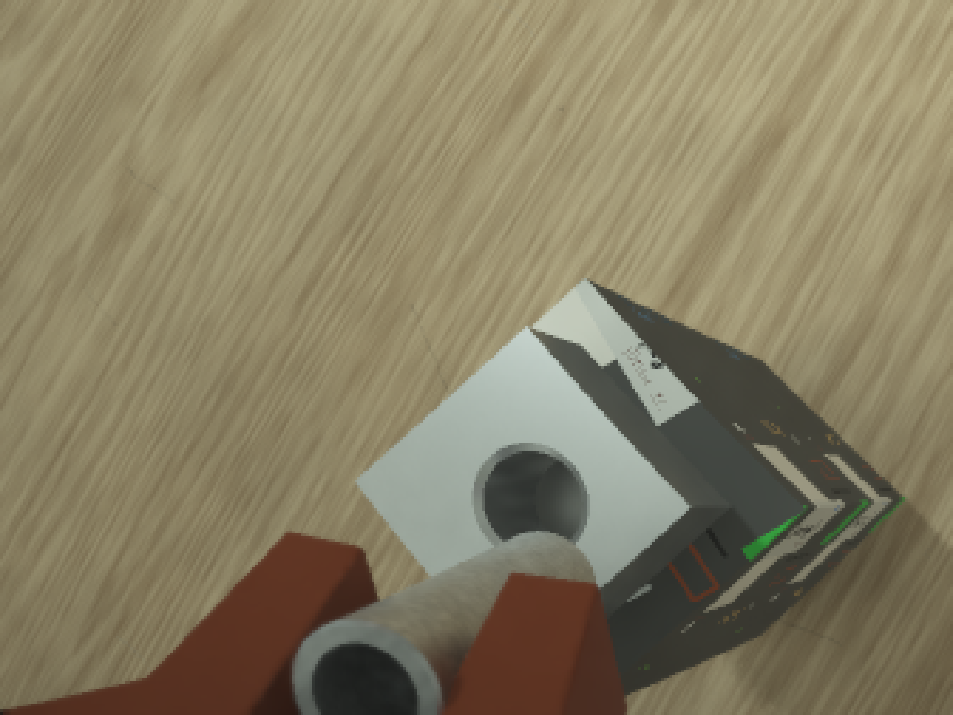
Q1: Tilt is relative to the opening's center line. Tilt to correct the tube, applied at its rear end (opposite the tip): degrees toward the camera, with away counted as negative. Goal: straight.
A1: -6°

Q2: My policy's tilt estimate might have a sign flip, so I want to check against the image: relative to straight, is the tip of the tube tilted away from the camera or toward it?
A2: The tip is tilted away from the camera.

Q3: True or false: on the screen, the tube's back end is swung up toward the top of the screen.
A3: False

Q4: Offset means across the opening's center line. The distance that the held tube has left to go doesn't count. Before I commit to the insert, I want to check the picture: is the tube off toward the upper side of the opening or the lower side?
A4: It's off toward the lower side in the picture.

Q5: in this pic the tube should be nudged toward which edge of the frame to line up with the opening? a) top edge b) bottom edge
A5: a

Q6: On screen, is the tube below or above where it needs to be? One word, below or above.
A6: below

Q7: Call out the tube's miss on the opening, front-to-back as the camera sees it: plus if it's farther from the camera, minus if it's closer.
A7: -11.3 mm
